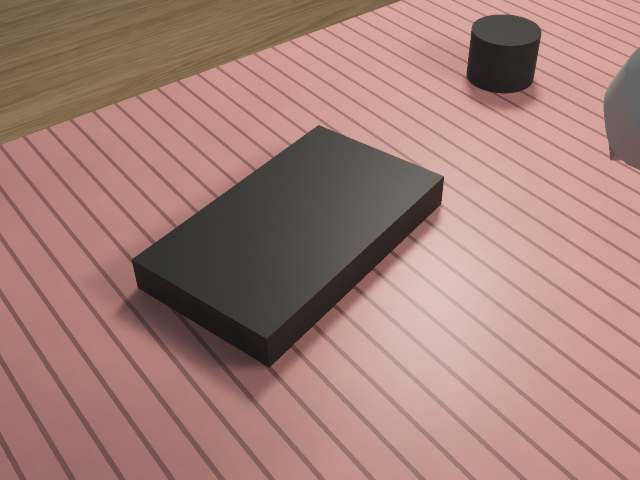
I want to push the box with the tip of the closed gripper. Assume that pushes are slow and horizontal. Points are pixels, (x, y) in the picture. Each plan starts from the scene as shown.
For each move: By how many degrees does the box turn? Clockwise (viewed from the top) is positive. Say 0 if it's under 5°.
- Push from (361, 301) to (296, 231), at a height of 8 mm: 0
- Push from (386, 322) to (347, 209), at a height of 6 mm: -26
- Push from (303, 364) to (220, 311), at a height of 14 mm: 19
